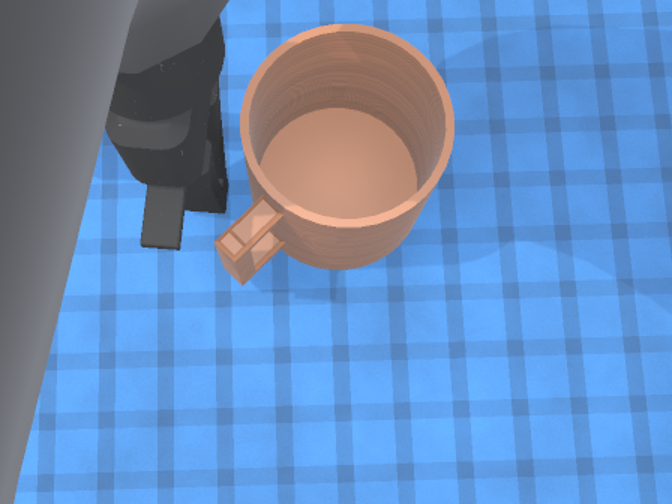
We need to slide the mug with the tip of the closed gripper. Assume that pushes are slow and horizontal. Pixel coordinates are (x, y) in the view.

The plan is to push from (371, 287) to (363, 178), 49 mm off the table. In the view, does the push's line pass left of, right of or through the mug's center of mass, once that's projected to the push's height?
Right of it

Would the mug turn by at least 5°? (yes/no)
yes
